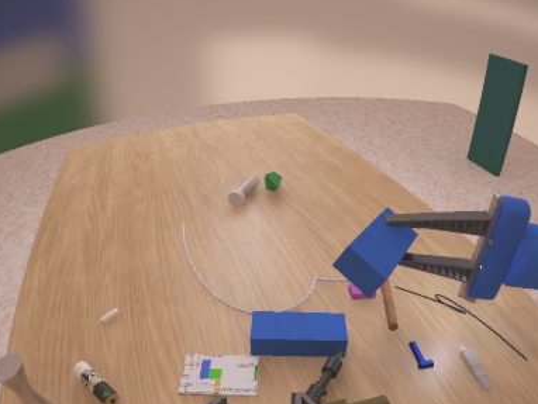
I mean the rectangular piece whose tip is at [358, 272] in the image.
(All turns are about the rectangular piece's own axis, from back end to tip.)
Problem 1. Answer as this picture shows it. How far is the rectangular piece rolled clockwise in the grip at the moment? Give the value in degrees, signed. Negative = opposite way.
25
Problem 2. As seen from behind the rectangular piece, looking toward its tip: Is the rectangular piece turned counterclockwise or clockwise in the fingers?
Counterclockwise
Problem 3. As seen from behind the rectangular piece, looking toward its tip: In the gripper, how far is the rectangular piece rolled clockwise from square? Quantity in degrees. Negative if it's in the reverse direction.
-25
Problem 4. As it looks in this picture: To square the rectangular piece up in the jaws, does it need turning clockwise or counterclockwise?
Counterclockwise
